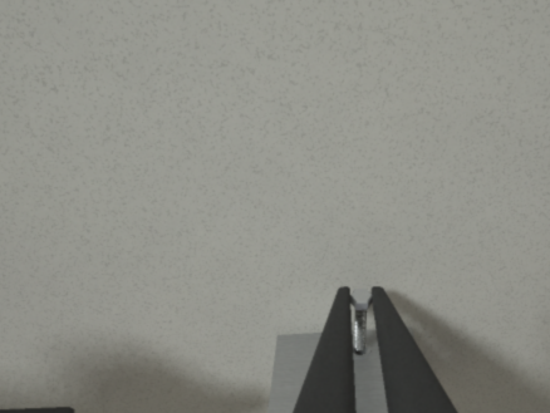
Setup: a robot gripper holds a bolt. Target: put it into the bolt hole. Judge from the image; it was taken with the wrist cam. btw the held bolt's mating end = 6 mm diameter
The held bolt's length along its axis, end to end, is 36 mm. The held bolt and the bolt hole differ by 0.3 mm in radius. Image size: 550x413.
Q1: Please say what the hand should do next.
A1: It's lined up and straight, so slide it straight in.

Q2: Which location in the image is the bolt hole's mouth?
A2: (359, 348)

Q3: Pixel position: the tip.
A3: (359, 345)

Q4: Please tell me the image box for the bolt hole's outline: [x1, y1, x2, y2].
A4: [353, 343, 366, 353]

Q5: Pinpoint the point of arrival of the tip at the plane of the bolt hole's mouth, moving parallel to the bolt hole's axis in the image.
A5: (359, 348)

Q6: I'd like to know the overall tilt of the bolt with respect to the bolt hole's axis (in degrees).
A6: 1.9°
